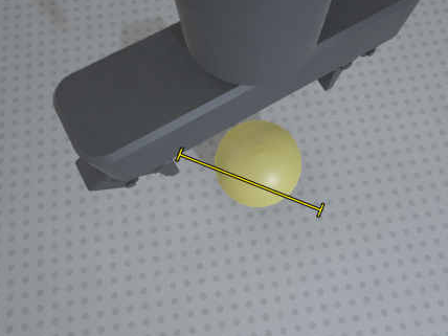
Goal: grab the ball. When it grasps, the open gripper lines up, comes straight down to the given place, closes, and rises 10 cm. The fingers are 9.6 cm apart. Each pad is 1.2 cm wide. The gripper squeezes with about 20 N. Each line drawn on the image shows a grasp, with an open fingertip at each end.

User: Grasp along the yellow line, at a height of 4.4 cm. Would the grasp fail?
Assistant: Yes
